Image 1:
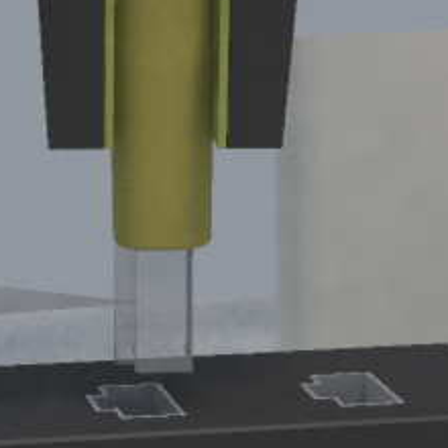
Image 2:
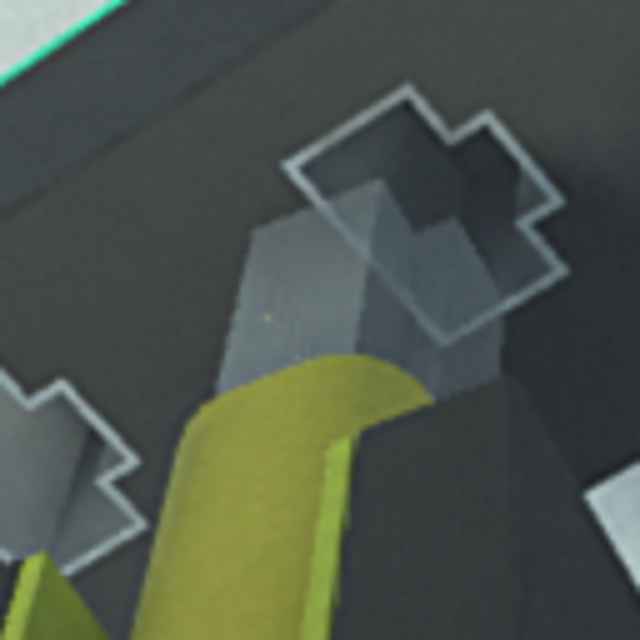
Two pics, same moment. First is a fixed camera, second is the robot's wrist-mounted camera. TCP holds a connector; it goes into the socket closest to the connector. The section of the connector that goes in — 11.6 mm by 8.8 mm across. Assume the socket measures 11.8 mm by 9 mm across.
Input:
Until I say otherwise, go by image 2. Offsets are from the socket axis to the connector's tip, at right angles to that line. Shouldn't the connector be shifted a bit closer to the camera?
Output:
Yes
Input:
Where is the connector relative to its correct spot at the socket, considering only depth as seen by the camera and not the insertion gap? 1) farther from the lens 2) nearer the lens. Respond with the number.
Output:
1
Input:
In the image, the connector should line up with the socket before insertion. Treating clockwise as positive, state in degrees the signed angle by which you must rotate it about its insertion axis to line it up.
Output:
-11°
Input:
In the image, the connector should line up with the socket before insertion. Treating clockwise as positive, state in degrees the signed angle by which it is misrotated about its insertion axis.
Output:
+11°
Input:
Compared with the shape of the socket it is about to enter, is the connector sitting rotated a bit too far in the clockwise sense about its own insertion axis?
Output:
Yes
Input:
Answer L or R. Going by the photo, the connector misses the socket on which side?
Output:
L
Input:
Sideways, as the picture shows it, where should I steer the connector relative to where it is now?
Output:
Further right
